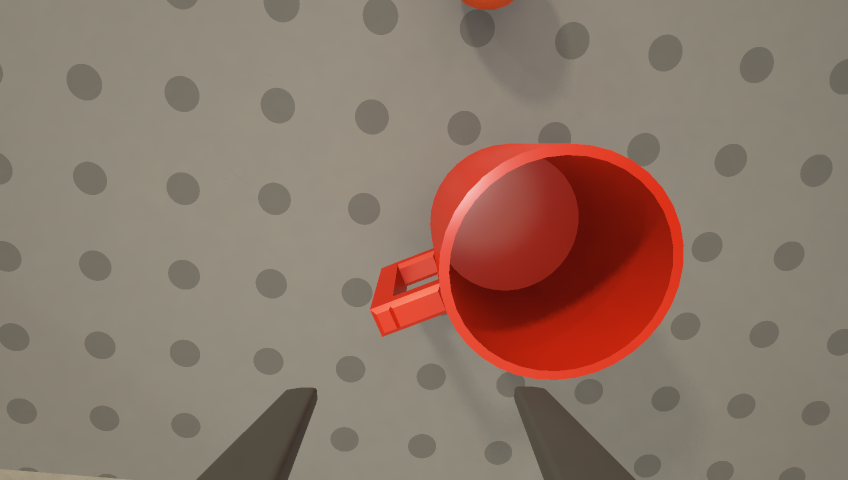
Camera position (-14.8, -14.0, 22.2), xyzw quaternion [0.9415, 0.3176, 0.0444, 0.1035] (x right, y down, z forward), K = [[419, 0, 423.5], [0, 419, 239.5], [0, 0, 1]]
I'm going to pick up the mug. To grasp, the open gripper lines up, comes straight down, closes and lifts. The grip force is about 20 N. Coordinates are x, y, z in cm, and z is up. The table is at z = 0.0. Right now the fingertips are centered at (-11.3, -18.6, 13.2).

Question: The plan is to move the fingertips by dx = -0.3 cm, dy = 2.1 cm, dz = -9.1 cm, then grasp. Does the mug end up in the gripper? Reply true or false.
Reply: true
